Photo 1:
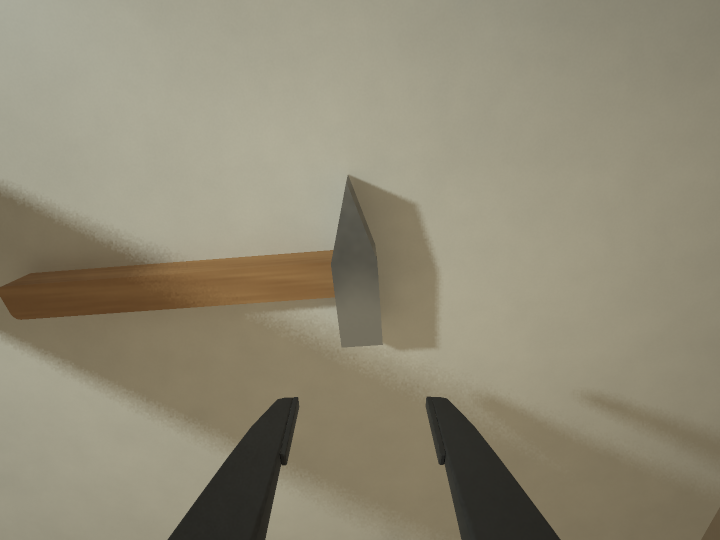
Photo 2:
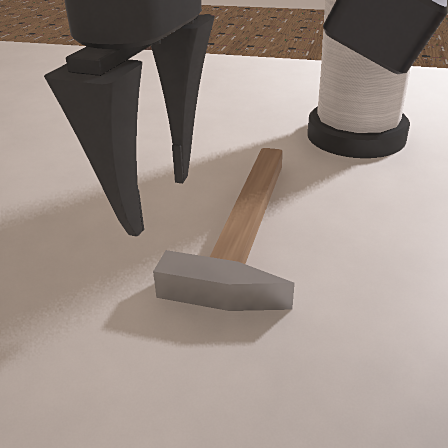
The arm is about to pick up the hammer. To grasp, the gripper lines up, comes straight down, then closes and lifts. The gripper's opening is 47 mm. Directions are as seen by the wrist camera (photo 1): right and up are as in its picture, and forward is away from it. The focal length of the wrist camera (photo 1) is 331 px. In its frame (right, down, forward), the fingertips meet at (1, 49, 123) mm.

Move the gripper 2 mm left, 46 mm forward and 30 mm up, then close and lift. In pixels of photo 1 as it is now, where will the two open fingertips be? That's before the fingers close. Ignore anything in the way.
(310, 306) and (403, 306)

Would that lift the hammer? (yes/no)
yes

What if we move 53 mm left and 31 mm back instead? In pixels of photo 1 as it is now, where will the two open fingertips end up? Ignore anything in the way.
(89, 445) and (258, 444)

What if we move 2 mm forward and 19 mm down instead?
(299, 449) and (424, 448)

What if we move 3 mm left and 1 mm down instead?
(289, 402) and (416, 402)

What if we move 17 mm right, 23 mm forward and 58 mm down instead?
(346, 512) and (453, 512)

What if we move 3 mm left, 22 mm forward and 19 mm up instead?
(302, 337) and (409, 337)

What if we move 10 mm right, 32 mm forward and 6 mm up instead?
(333, 360) and (434, 360)

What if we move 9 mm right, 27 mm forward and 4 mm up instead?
(330, 369) and (433, 368)

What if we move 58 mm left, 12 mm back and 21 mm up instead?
(117, 353) and (257, 353)
